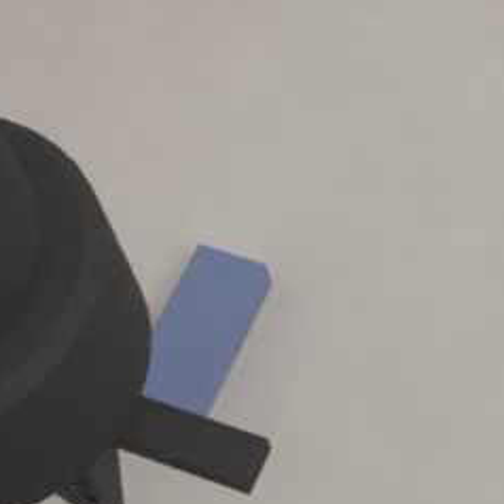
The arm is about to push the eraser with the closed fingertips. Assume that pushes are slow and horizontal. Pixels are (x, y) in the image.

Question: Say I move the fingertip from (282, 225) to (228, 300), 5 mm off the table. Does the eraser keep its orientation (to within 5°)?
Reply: Yes.
